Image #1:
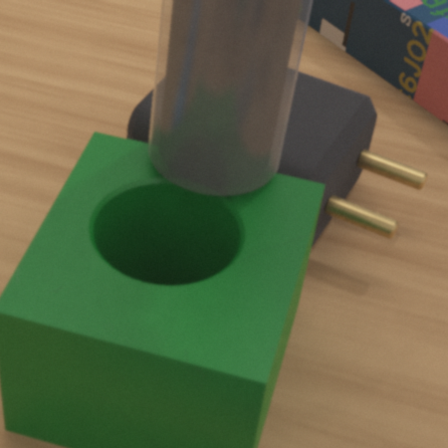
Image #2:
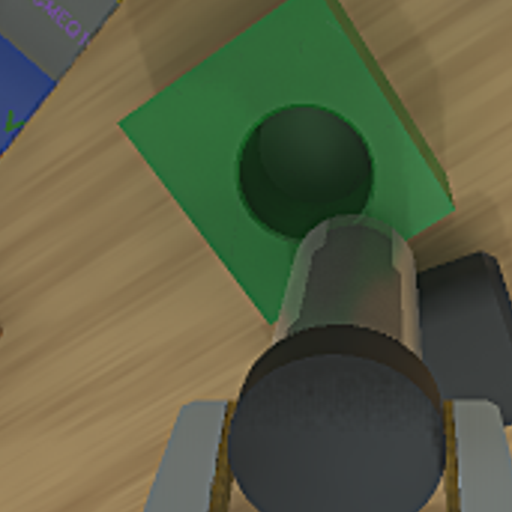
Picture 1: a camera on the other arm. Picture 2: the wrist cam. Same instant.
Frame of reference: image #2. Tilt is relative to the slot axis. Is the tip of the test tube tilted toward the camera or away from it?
toward

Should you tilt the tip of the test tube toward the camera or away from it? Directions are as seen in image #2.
away

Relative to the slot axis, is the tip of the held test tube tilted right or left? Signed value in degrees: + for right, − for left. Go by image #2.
-0.6

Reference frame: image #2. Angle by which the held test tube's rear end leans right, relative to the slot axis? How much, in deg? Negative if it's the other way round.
0.6

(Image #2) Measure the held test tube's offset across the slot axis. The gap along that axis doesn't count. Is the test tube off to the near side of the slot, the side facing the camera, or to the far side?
far

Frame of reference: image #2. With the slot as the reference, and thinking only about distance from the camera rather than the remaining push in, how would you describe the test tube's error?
Further from the camera than the target
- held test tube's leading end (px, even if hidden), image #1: [213, 156]
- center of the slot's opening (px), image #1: [167, 228]
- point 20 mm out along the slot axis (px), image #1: [173, 142]
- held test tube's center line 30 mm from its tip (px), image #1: [233, 20]
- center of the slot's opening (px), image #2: [305, 176]
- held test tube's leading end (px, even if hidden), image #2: [354, 272]
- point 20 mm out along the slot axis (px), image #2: [296, 200]
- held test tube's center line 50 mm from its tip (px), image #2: [344, 378]
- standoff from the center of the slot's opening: 0.6 mm
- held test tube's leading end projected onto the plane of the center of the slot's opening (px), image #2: [354, 271]
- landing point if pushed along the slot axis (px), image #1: [213, 159]

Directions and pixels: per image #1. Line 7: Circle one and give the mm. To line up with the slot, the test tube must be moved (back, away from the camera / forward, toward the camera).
Forward, toward the camera, 20.9 mm

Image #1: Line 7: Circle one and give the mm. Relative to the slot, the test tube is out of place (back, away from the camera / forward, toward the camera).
Back, away from the camera, 20.9 mm

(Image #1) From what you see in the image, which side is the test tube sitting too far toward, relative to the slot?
The right

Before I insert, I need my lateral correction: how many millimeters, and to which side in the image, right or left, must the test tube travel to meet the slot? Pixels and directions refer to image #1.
7.4 mm, left
